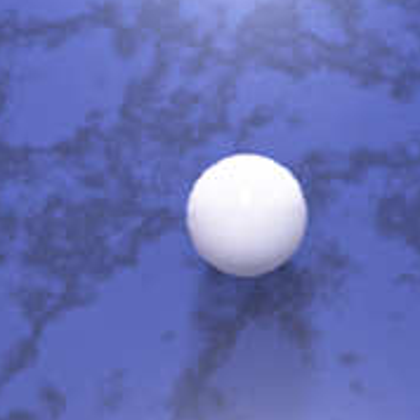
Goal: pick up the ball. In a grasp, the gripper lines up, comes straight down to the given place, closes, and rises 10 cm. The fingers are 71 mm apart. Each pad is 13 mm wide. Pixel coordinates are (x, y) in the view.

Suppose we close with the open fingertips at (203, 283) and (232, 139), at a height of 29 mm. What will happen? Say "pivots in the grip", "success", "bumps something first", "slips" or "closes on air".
success
